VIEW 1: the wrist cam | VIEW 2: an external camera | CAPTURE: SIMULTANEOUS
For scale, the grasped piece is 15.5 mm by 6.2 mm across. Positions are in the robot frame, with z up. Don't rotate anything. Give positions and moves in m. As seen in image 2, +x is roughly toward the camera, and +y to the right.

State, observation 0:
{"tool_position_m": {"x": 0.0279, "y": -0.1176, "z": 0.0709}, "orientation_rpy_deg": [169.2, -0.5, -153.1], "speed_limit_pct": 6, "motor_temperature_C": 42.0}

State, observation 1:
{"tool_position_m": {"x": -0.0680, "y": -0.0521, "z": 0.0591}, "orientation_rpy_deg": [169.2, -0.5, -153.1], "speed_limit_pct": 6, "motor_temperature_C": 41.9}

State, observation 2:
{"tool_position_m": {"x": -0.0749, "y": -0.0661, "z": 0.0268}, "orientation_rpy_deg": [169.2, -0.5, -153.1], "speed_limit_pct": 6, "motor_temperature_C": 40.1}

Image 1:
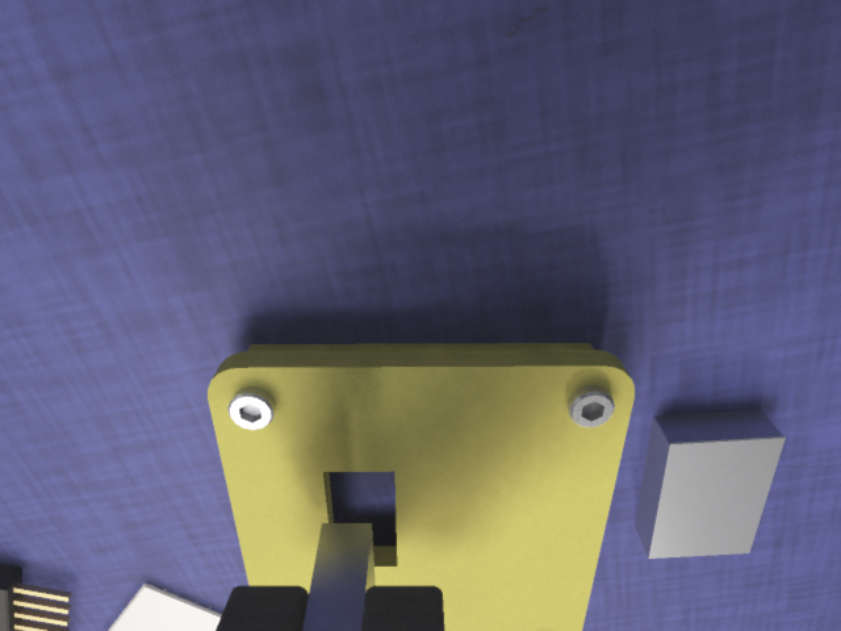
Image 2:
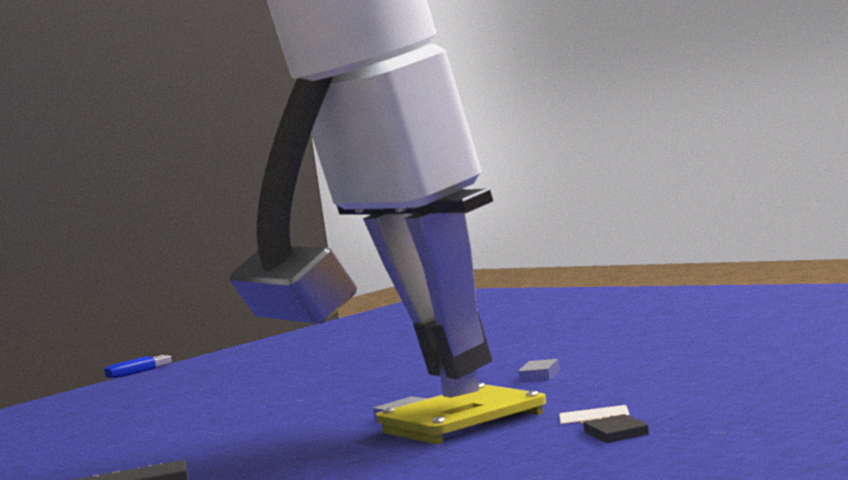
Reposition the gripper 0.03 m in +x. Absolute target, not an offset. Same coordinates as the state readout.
{"x": -0.0449, "y": -0.0661, "z": 0.0268}
